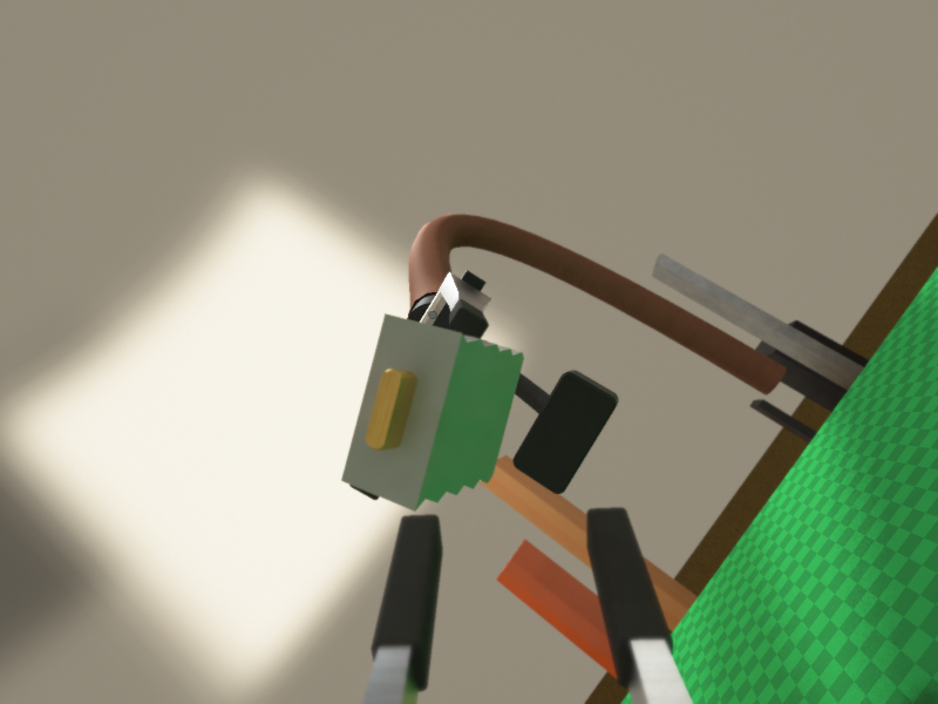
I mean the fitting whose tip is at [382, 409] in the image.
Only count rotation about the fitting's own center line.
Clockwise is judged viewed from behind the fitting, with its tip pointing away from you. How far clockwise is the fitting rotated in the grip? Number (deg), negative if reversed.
19
